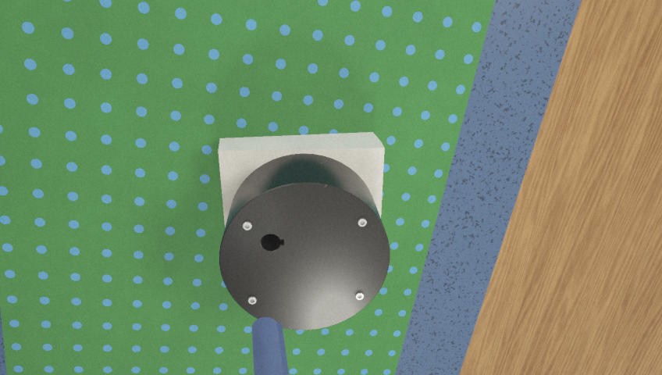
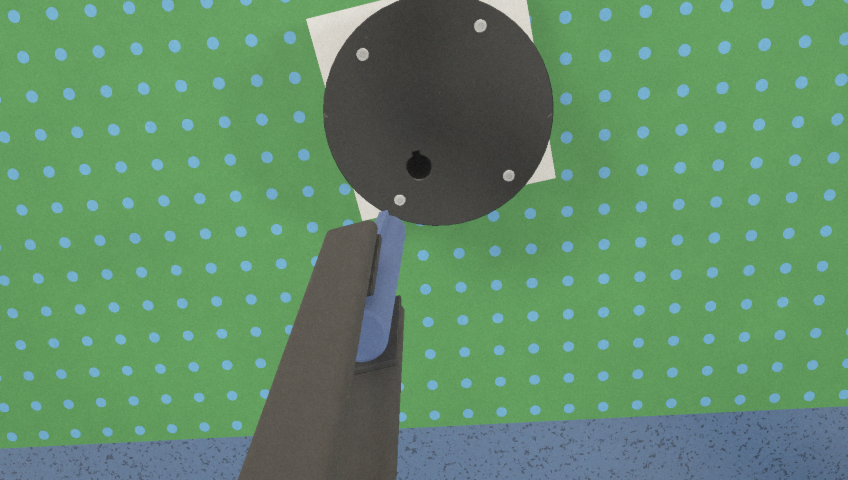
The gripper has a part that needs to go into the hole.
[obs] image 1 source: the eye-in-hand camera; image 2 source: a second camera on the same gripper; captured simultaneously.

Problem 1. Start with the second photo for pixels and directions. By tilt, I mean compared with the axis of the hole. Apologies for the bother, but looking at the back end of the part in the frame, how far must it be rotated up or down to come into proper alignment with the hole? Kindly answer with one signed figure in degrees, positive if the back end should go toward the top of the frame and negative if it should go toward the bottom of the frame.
-6°

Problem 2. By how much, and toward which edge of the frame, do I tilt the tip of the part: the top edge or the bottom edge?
6° toward the top edge

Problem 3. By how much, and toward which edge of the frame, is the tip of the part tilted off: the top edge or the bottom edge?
6° toward the bottom edge

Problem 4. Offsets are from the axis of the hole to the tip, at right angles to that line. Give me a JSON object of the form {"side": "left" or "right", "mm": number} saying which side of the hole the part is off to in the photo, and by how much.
{"side": "left", "mm": 7}

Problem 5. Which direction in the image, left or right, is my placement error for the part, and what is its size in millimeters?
Left, 7 mm

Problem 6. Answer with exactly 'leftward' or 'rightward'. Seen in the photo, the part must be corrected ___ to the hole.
rightward

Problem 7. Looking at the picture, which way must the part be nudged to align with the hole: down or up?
Up

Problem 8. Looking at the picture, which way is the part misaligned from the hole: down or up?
Down

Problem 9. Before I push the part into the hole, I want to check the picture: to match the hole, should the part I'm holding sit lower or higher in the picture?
higher
